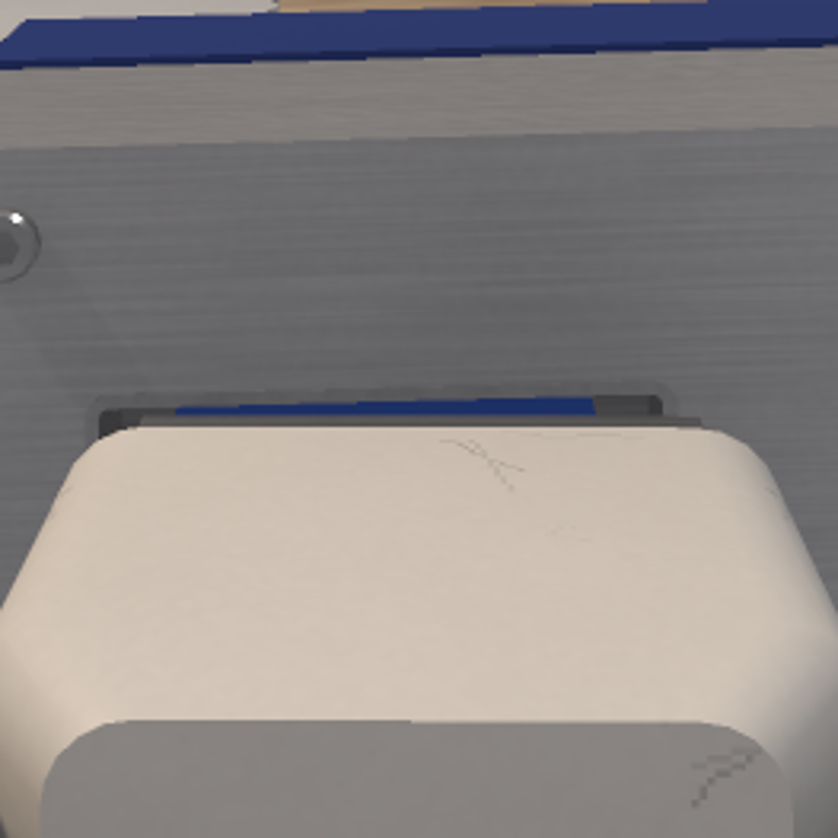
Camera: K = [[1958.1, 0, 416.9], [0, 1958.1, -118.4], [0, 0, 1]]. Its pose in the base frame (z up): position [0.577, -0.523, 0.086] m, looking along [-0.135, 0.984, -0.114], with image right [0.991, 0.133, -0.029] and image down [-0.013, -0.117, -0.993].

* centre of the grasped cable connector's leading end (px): x=420, y=474
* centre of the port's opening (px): x=382, y=465
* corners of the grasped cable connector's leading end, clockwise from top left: x=141, y=413, x=700, y=415, x=699, y=534, x=142, y=532
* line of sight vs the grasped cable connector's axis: 21 degrees
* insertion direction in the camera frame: [0.00, -0.11, 0.99]
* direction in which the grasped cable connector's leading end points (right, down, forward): [0.01, -0.07, 1.00]
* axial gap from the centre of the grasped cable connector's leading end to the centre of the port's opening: 1.5 mm
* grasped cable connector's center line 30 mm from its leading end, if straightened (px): x=420, y=766
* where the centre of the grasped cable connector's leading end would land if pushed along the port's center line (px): x=420, y=463
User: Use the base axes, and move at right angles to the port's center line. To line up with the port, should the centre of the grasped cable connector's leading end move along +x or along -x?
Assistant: -x
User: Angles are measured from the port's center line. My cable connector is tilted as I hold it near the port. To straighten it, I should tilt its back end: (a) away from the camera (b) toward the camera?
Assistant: a
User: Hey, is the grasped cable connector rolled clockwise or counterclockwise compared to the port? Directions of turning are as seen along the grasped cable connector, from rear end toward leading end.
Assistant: clockwise
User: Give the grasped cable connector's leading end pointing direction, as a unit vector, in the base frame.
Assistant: [-0.13, 0.99, -0.05]
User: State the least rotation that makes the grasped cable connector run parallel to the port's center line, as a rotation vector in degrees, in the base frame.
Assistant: [3, 0, 0]
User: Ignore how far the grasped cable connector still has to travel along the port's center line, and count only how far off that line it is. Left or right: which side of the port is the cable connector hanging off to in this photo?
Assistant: right
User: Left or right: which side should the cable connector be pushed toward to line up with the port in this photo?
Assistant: left
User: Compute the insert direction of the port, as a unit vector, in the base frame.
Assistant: [-0.13, 0.99, 0.00]
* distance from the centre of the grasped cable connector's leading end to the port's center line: 2.3 mm
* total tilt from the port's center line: 3 degrees
